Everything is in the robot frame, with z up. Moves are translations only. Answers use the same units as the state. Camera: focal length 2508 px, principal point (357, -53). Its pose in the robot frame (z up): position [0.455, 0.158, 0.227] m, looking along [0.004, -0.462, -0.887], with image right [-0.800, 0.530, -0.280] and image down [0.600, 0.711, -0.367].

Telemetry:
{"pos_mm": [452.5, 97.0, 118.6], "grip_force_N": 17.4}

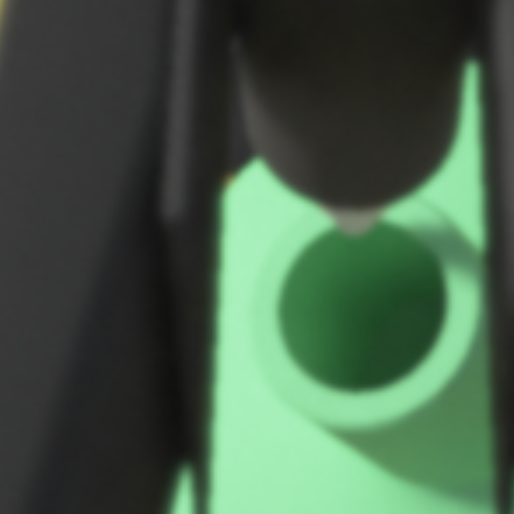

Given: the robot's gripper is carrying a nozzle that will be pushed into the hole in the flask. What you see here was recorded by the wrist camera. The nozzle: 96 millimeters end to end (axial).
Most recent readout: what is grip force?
17.4 N
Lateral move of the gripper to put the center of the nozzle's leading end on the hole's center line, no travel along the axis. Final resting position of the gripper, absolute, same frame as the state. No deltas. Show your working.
Now at [452.5, 97.0, 118.6]
Move by [3.1, 4.1, 0.0]
x: 452.5 + 3.1 = 455.6
y: 97.0 + 4.1 = 101.1
z: 118.6 + 0.0 = 118.6
Answer: [455.6, 101.1, 118.6]
